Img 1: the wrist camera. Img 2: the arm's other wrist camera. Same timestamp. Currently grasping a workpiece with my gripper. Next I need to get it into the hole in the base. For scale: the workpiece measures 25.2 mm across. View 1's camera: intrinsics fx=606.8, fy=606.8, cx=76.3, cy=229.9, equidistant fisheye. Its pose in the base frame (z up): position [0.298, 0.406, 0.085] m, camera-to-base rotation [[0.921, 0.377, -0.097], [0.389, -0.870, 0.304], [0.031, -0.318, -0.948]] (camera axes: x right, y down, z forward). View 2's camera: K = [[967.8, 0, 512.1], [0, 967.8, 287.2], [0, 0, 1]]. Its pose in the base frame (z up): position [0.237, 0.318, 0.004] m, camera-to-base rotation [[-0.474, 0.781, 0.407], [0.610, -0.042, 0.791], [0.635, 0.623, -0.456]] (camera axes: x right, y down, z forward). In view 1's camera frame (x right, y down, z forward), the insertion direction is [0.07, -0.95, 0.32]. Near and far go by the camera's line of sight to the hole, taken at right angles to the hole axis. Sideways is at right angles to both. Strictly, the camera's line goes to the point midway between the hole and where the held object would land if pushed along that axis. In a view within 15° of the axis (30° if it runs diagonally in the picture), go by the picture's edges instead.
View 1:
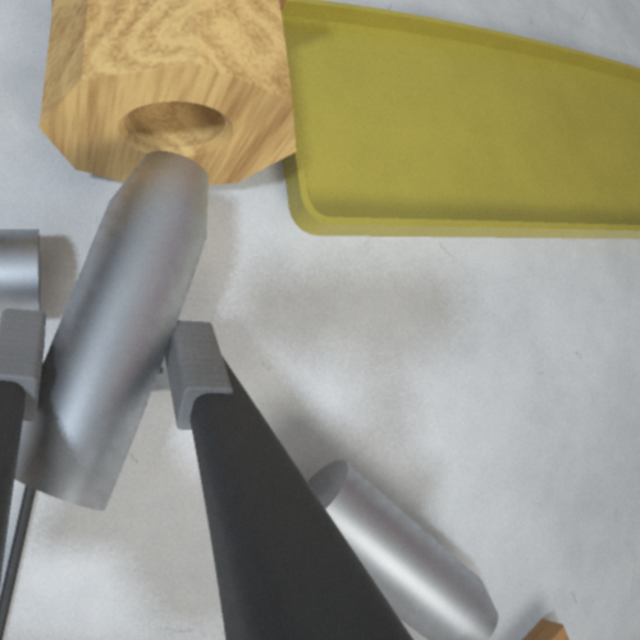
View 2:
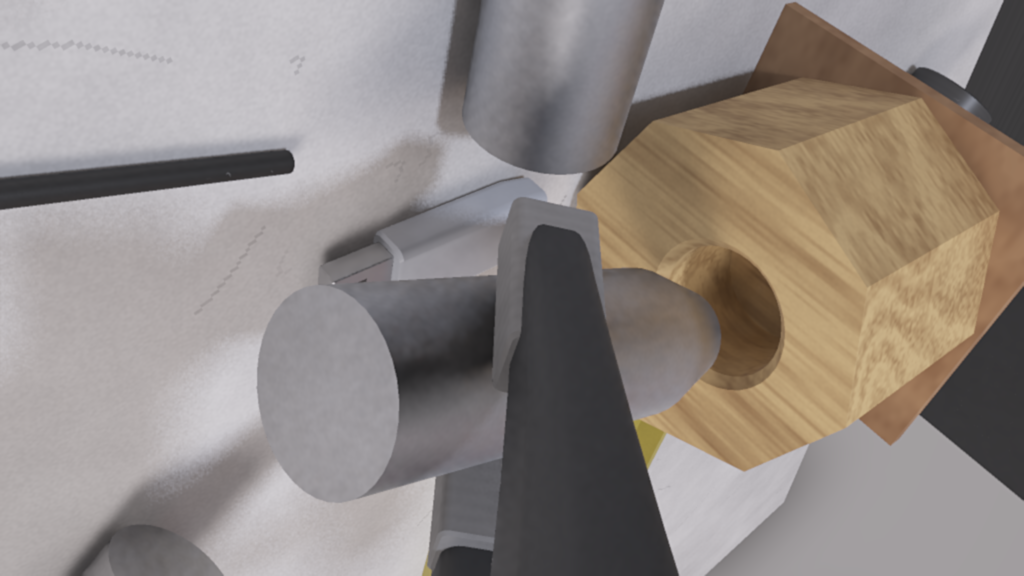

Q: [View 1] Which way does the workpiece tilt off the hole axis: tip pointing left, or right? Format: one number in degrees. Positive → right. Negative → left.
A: 18
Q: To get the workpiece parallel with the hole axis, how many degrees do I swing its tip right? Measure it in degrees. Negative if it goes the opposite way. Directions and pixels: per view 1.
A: -18
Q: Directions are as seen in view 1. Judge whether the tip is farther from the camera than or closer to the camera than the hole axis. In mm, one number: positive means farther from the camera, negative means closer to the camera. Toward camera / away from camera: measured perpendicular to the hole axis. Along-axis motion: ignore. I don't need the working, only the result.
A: 0.2
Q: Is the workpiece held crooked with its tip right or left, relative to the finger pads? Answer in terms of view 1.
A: Right
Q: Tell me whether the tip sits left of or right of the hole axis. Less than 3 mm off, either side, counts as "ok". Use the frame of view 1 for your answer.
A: ok
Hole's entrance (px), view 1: (175, 131)
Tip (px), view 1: (176, 169)
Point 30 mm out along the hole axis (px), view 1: (174, 243)
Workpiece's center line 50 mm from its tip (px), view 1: (104, 359)
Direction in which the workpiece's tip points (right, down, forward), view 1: [0.37, -0.88, 0.29]
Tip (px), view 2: (678, 334)
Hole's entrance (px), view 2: (715, 315)
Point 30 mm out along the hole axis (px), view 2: (607, 370)
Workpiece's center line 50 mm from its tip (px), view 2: (499, 364)
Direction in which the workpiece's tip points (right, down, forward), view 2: [0.63, -0.05, 0.77]
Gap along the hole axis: 10.6 mm
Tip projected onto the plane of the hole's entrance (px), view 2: (713, 316)
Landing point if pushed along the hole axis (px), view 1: (176, 131)
